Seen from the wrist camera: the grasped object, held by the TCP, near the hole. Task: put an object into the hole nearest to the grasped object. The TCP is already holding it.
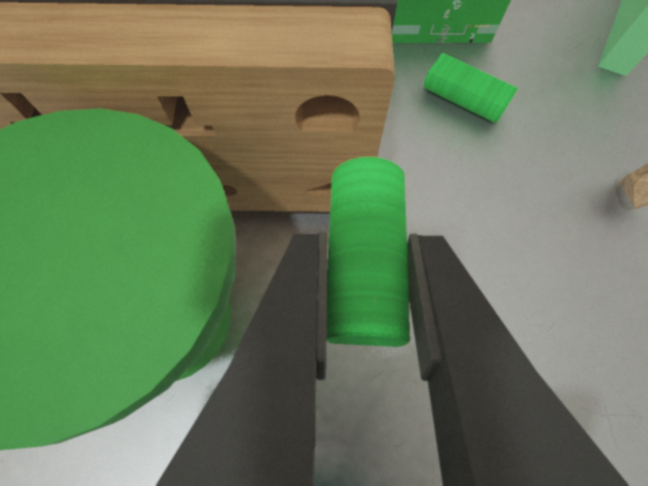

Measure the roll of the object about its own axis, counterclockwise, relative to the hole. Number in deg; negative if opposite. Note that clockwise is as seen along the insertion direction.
0.0
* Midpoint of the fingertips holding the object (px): (366, 245)
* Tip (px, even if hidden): (368, 176)
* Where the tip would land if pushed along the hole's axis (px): (365, 105)

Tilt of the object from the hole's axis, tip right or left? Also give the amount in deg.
Right, 2.3°

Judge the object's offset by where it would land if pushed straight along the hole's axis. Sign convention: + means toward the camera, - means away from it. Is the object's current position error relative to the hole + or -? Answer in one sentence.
The error is +.

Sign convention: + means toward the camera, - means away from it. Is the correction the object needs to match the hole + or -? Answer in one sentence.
The correction is -.
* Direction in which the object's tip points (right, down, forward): [0.05, -0.92, 0.38]
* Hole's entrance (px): (327, 118)

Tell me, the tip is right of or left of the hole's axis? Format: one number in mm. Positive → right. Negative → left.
11
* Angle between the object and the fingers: 17.4°
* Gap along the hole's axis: 23 mm
